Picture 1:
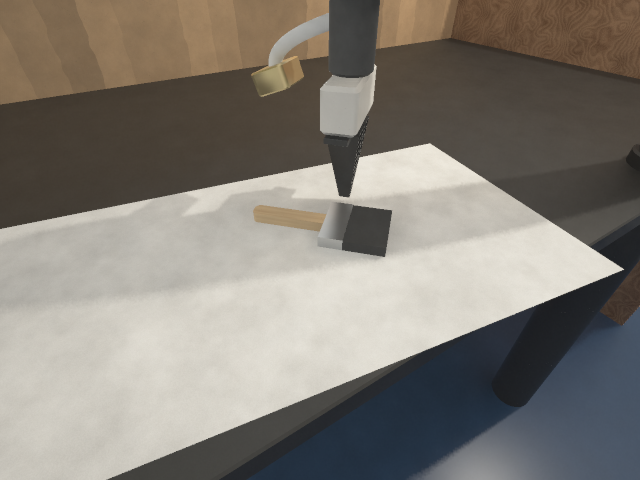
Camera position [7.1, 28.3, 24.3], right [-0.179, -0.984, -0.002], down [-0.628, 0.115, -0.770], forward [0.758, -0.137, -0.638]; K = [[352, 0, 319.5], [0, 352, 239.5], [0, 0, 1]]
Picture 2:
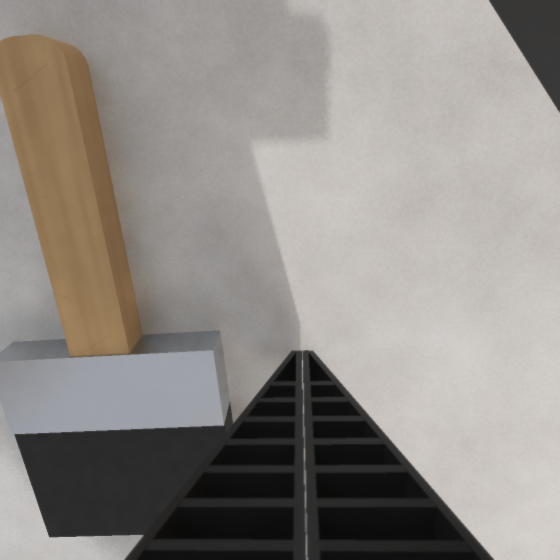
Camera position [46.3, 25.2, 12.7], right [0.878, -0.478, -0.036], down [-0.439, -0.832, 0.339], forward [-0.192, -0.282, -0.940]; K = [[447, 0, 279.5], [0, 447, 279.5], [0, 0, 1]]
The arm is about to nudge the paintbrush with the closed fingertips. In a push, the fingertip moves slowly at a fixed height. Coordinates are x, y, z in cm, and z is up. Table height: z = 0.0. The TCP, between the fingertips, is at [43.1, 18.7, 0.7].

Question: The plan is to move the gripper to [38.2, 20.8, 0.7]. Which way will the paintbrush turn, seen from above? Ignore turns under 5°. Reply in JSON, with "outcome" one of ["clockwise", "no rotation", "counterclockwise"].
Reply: {"outcome": "no rotation"}
